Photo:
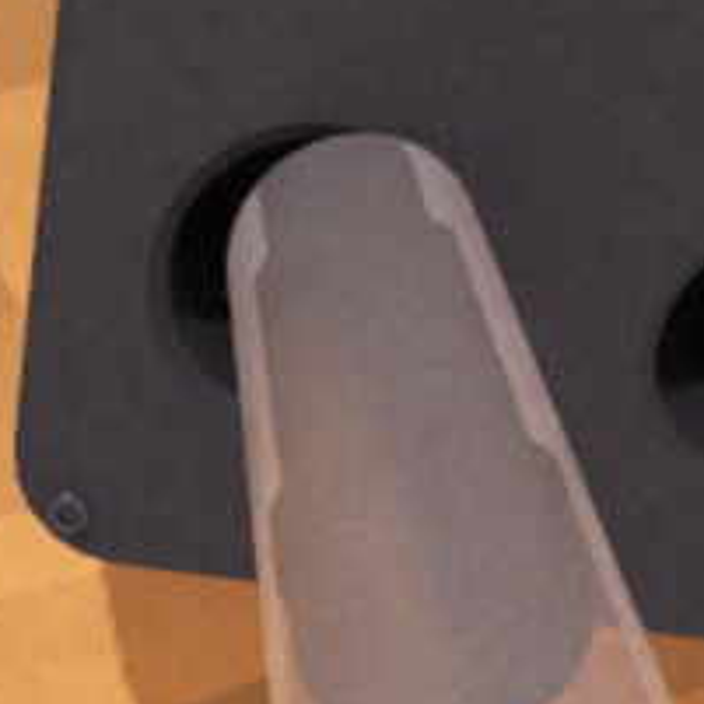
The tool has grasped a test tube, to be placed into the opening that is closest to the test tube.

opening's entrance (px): (304,287)
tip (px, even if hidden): (352,259)
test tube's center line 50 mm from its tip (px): (429,575)
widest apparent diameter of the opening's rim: 281 px
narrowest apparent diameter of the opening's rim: 266 px
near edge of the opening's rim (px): (273,149)
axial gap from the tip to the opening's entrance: 1 mm
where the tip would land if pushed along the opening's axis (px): (352,256)
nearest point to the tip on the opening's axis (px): (304,289)

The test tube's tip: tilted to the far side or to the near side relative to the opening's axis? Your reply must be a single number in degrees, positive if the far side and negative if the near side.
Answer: -2

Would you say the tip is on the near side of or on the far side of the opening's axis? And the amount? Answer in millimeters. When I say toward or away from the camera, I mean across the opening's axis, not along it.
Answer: near side, 1 mm
